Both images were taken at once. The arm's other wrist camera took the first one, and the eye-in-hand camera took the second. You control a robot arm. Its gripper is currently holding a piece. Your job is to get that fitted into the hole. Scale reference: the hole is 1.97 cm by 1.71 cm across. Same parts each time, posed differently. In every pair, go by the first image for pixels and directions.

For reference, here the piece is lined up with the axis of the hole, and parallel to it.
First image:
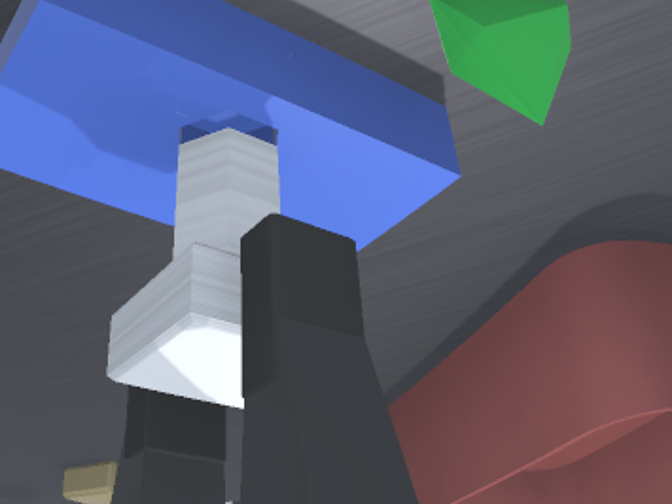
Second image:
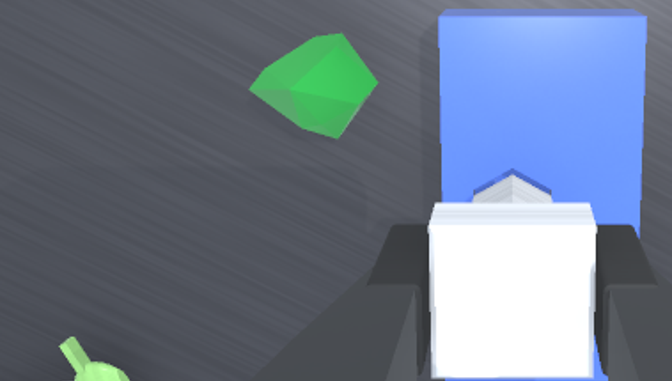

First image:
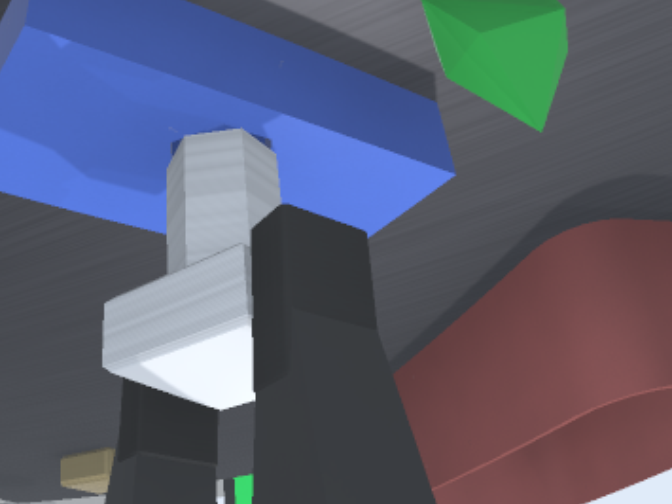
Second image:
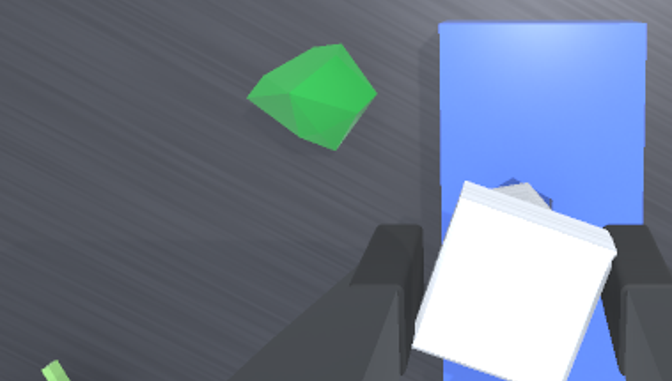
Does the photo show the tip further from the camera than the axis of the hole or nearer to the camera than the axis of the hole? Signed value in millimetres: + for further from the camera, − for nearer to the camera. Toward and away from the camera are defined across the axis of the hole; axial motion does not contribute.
0.0
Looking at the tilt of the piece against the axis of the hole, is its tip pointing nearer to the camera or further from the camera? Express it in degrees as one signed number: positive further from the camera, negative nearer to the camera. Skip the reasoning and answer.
2
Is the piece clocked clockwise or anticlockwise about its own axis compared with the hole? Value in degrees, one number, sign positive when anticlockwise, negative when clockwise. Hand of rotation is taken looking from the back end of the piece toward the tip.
-20
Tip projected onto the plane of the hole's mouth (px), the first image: (220, 158)
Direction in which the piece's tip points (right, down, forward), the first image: [-0.05, -0.78, 0.62]

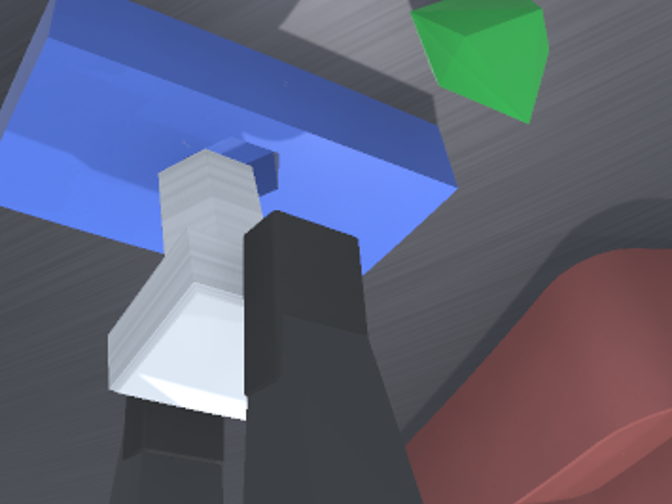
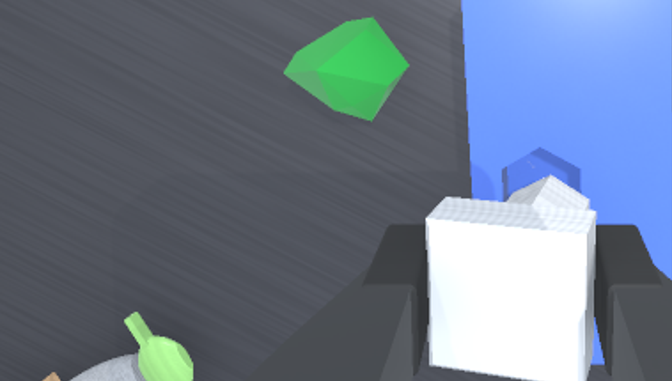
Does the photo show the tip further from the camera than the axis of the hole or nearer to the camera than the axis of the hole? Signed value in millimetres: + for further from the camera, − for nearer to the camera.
-0.5
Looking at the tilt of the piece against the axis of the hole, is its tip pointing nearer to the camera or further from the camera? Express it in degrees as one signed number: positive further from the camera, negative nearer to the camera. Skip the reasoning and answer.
7
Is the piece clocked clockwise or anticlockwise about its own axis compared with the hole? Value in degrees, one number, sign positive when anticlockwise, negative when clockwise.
-2
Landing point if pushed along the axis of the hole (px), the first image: (205, 173)
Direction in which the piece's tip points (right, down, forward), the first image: [-0.12, -0.61, 0.79]

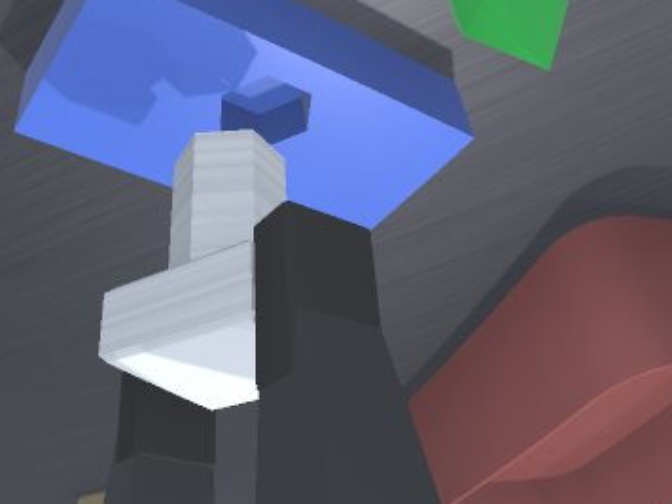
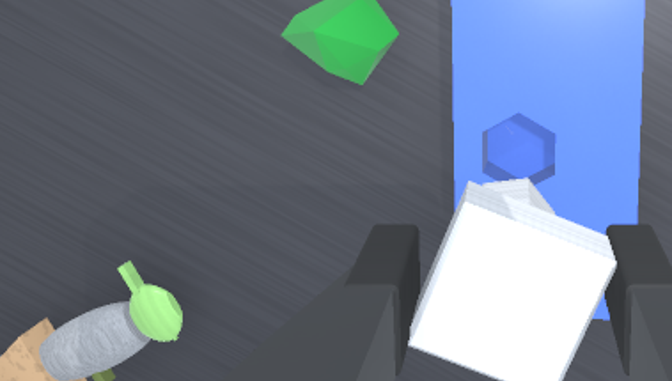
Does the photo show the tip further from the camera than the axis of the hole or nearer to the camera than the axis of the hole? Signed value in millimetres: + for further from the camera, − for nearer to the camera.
-5.7
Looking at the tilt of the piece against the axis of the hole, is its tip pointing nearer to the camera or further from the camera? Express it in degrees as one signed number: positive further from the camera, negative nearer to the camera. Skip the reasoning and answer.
-4
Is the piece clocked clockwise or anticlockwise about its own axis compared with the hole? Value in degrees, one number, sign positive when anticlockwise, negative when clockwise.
-23
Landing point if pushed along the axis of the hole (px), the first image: (225, 95)
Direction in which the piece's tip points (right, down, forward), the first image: [0.00, -0.77, 0.64]

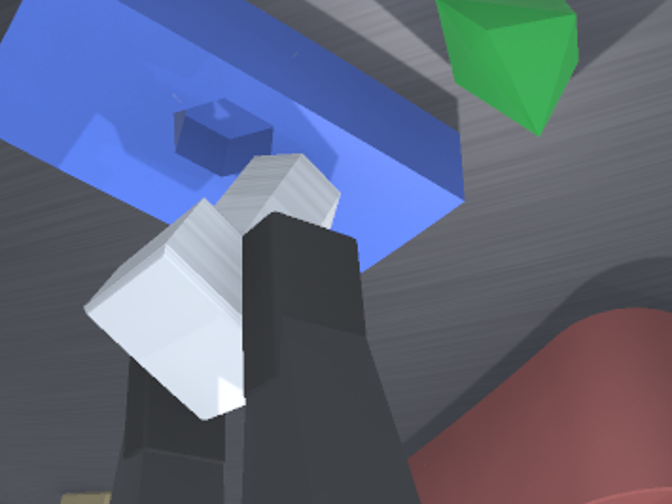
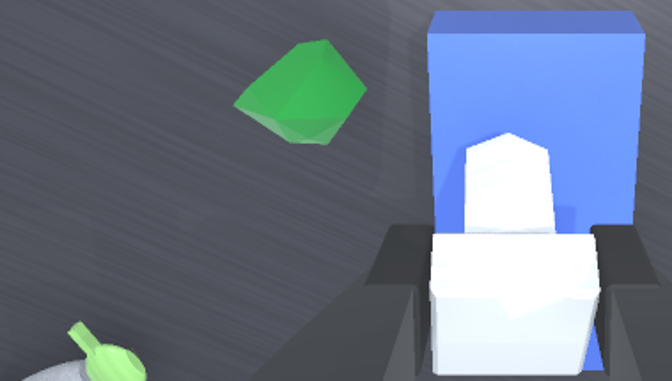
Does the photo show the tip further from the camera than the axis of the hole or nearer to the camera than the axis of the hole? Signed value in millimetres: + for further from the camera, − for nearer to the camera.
7.1
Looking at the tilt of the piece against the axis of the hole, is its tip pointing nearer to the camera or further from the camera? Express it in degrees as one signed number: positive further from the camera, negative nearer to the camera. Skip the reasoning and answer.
8
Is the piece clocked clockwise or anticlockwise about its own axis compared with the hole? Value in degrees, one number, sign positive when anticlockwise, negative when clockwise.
-3
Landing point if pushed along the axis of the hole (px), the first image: (294, 179)
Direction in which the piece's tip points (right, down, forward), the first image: [0.45, -0.51, 0.73]
